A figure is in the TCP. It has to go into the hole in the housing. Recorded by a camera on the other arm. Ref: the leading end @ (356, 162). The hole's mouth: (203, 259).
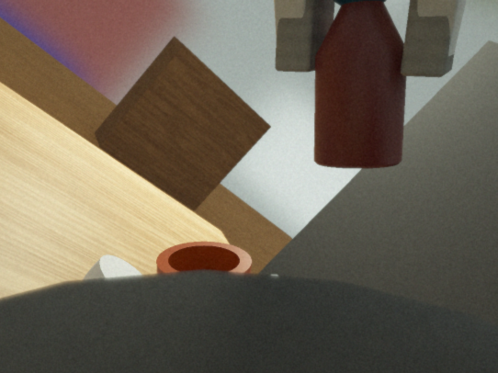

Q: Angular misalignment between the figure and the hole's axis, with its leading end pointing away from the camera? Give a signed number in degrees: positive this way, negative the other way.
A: -6
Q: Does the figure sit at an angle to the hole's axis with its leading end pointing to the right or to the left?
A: right
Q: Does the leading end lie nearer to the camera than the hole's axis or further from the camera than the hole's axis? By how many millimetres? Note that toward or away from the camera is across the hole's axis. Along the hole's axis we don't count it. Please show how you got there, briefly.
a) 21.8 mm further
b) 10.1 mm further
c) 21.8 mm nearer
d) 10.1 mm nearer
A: Leading end at (356, 162), hole at (203, 259)
Gap along the axis ≈ 25.6 mm
Pushed straight in, it lands at (343, 289)
Its miss has a component of 21.2 px nearer to the camera
Scale that way ≈ 2.1 px/mm
Offset = 21.2 / 2.1 = 10.1 mm
So: d
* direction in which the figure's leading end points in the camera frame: [0.04, 0.97, 0.24]
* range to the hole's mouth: 11.5 cm
